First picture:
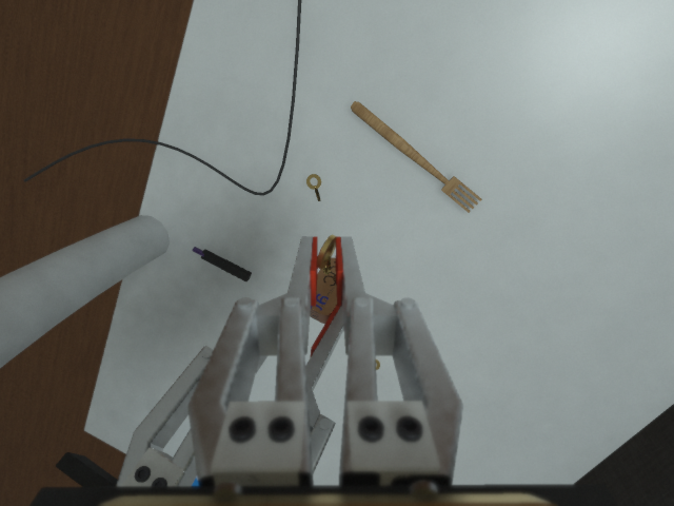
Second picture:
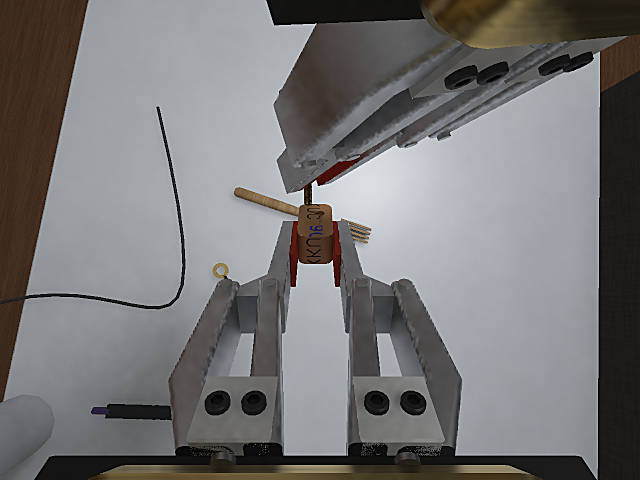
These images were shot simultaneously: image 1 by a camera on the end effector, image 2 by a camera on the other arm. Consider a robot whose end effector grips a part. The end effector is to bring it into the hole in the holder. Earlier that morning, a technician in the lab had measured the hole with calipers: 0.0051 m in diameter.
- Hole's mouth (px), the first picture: (337, 278)
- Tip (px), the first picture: (326, 271)
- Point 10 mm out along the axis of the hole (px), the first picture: (338, 270)
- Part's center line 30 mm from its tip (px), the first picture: (326, 244)
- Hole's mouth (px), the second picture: (319, 213)
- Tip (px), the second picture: (308, 204)
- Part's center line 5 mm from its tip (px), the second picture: (307, 195)
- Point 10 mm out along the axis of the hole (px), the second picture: (319, 195)
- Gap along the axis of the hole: 0.0058 m
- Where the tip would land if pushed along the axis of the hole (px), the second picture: (308, 214)
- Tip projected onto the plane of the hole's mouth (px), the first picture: (326, 275)

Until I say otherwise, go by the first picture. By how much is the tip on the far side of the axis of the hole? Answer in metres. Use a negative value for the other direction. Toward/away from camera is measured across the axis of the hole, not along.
0.0013
